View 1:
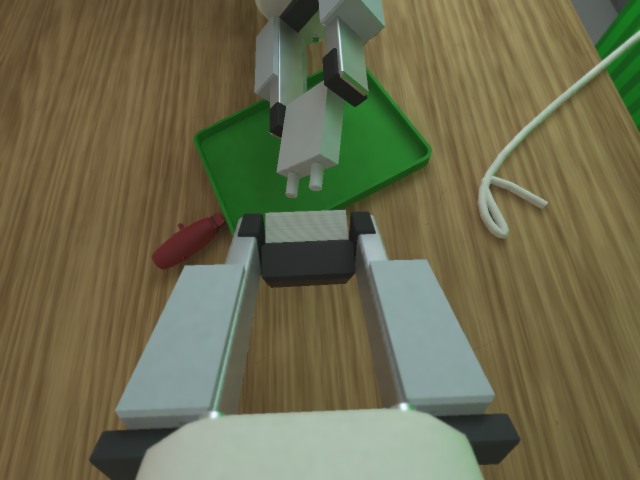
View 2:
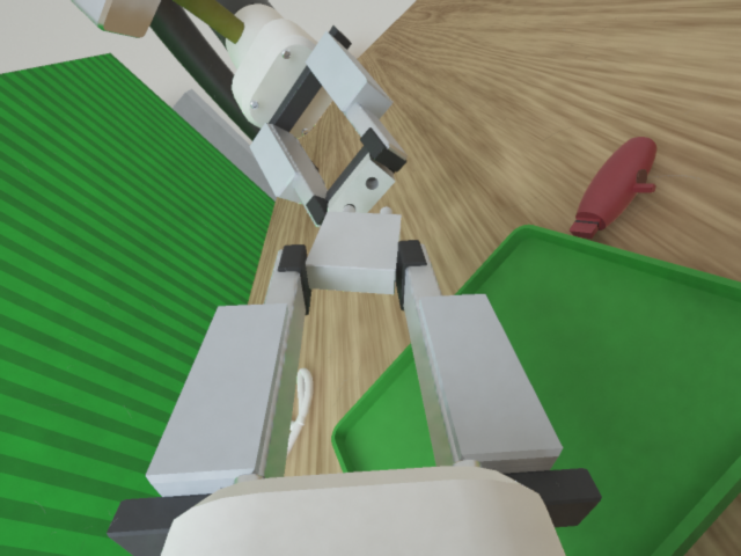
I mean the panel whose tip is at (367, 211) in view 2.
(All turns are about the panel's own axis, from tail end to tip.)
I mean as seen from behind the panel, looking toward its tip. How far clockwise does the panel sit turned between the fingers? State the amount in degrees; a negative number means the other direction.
0
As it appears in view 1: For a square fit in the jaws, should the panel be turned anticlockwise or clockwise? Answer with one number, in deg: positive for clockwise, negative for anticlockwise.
0
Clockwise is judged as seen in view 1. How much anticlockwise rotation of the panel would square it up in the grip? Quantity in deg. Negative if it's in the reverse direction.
0
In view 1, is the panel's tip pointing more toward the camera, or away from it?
toward
